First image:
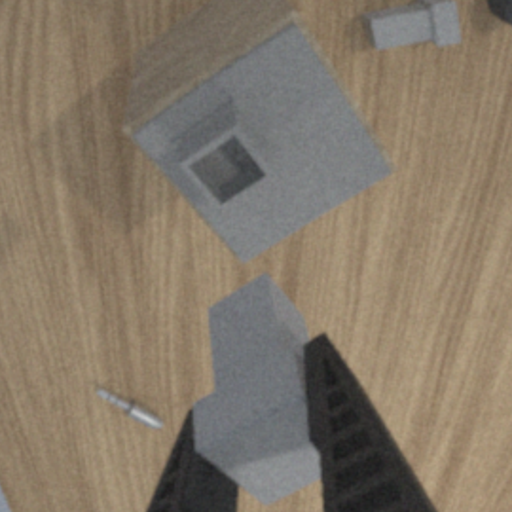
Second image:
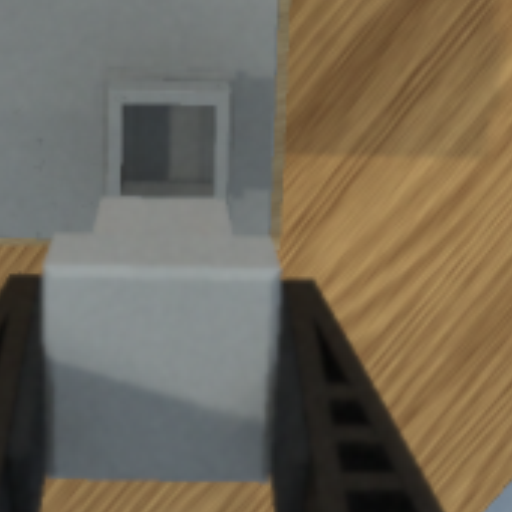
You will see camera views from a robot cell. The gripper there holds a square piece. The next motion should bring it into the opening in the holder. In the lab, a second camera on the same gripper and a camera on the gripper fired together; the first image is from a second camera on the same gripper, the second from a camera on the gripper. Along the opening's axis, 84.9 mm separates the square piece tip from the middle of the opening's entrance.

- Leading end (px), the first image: (256, 312)
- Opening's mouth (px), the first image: (227, 170)
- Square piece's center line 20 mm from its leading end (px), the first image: (265, 365)
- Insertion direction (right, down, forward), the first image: [-0.12, -0.70, 0.70]
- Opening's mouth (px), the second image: (168, 151)
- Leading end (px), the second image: (162, 258)
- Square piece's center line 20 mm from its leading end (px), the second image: (161, 300)
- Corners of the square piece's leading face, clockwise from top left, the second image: (101, 197), (225, 199), (221, 317), (101, 315)
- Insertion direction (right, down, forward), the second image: [0.01, -0.33, 0.94]
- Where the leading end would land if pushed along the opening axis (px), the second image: (164, 149)
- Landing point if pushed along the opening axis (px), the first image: (230, 170)
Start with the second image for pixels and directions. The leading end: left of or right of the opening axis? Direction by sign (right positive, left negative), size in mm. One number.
-1
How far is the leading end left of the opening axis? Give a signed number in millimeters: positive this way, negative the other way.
+1
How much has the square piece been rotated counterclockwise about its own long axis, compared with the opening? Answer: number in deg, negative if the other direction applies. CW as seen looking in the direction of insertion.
0
